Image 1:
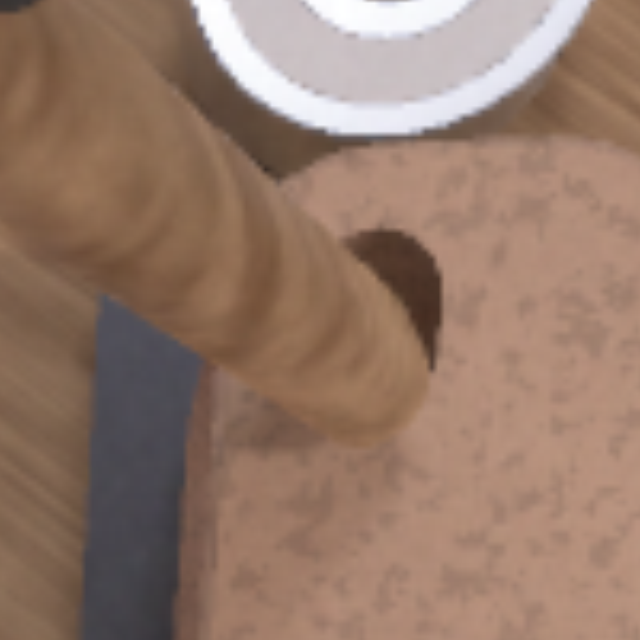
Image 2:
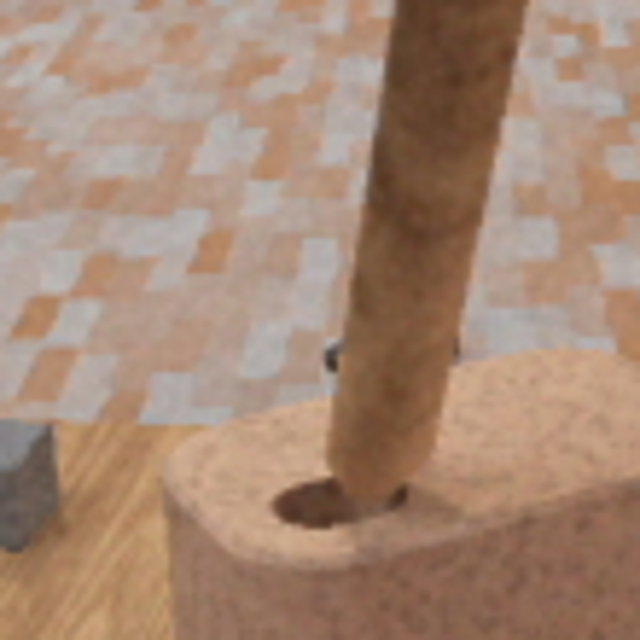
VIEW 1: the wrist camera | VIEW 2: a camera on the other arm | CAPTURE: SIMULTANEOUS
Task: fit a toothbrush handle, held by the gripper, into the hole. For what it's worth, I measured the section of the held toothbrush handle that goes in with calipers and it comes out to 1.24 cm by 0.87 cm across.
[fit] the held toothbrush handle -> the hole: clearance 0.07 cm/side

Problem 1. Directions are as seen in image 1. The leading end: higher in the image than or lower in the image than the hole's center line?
lower

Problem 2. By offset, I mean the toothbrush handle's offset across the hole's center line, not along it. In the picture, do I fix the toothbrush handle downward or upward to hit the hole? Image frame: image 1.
Fix it upward in the picture.

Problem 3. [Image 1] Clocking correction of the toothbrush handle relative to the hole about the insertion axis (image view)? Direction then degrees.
CW 27 deg

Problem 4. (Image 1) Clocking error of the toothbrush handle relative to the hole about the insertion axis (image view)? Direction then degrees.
CCW 27 deg

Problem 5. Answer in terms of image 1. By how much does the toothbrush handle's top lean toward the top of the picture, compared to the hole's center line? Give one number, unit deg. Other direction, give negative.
1

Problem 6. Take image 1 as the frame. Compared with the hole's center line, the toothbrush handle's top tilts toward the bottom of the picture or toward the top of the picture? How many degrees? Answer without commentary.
1° up
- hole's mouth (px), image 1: (370, 323)
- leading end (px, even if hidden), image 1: (373, 375)
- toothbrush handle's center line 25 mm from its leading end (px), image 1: (273, 297)
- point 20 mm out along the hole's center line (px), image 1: (410, 251)
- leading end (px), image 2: (374, 476)
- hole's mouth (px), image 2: (339, 499)
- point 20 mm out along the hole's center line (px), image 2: (330, 310)
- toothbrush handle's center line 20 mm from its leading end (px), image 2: (402, 328)
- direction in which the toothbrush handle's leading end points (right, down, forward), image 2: [-0.12, 0.72, 0.68]
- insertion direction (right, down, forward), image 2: [0.04, 0.92, 0.40]
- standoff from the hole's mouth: 1 mm
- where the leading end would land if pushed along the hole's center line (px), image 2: (375, 488)
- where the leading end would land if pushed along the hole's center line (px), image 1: (370, 379)

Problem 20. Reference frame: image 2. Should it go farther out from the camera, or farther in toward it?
Farther in toward the camera, 2 mm.

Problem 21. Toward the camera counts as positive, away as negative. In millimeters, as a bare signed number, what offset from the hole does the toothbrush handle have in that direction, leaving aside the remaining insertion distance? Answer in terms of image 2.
-2
